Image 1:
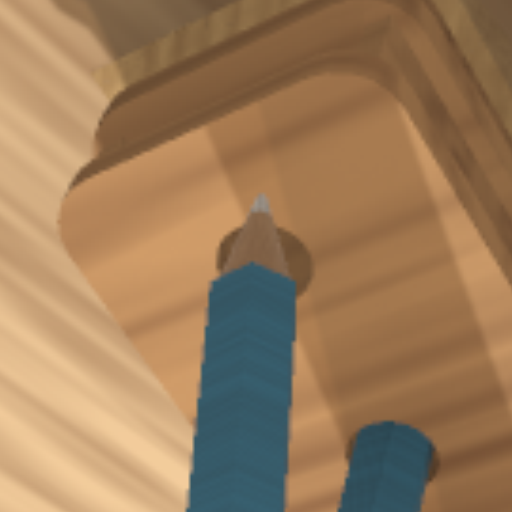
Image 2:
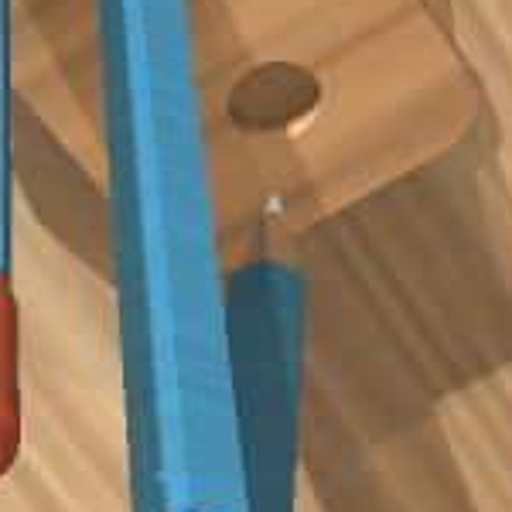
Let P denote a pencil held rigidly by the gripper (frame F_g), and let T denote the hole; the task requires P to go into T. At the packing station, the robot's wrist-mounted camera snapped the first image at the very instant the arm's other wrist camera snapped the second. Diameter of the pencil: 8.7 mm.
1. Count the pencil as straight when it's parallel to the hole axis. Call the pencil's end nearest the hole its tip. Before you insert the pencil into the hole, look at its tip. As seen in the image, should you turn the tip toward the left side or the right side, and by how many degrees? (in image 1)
The right side, 9 degrees
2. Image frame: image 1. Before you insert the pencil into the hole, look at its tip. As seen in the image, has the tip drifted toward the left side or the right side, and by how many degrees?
The left side, 9 degrees
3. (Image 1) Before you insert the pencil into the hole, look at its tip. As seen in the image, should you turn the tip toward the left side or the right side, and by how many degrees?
The right side, 9 degrees
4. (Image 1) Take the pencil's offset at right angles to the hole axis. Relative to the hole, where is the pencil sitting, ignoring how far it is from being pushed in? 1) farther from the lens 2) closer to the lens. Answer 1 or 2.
2
